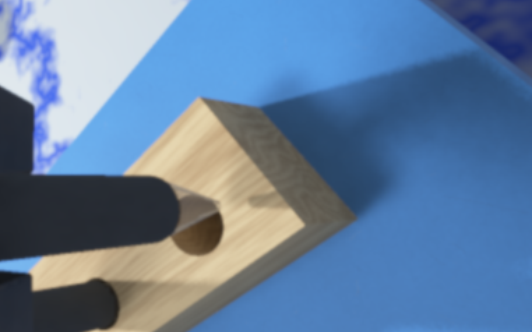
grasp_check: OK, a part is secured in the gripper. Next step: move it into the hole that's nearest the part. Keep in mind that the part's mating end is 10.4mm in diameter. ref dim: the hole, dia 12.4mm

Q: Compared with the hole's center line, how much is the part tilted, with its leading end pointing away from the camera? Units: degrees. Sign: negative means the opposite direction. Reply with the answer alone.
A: 0

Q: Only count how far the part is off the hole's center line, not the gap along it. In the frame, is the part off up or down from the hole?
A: up

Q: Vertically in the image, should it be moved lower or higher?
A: Lower

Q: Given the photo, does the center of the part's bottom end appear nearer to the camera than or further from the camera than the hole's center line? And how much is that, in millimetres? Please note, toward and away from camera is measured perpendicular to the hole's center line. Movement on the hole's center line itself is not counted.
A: Nearer, 7 mm

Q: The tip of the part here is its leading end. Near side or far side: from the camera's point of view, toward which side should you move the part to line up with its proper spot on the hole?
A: Far side

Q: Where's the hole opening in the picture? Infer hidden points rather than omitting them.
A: x=194, y=225

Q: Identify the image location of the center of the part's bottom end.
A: x=216, y=205

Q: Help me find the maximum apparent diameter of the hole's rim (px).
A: 63 px

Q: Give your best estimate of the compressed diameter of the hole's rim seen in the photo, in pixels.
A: 55 px

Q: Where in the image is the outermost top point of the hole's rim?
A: x=191, y=194

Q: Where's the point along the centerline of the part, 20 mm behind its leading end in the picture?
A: x=150, y=209

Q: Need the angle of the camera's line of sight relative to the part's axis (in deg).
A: 30°

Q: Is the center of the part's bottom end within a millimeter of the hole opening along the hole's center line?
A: No

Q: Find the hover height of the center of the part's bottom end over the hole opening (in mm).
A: 3 mm

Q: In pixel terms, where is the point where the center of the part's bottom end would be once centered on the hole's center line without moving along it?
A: x=184, y=226

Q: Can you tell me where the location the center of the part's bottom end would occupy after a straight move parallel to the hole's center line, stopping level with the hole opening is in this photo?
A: x=225, y=205

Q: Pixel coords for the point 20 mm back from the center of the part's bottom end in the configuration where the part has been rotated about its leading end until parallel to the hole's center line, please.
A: x=149, y=209
